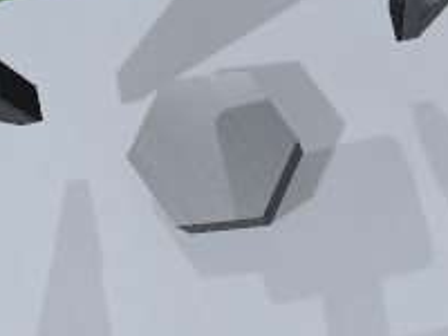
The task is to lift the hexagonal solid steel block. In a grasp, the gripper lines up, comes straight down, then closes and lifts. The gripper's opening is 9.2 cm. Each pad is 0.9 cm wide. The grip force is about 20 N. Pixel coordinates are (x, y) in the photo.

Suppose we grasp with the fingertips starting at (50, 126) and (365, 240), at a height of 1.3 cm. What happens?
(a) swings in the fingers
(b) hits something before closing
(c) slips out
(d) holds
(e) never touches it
d
